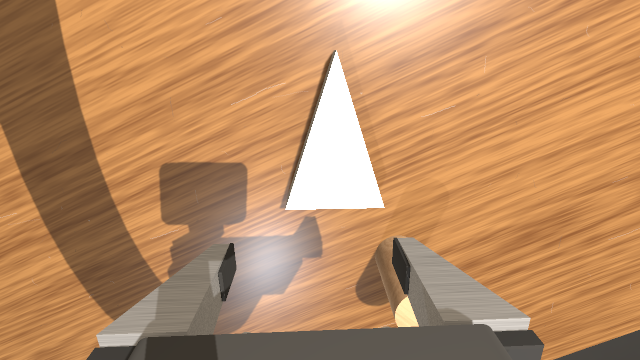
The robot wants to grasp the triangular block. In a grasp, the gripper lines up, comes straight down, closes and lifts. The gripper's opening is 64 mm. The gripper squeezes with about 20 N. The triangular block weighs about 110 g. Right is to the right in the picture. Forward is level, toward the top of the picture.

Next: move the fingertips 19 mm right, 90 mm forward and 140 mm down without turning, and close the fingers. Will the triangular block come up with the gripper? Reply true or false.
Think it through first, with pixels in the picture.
Open fingertips: (291, 34) and (382, 33)
Their height above the table: 9 mm
Way in: clear.
Between the pads: nothing. They close 5 mm to the side of it.
Answer: false

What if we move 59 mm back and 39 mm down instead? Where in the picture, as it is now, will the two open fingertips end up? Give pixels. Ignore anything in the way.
(257, 307) and (369, 303)

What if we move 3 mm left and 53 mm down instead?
(248, 203) and (364, 199)

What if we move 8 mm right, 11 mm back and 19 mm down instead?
(263, 253) and (399, 248)
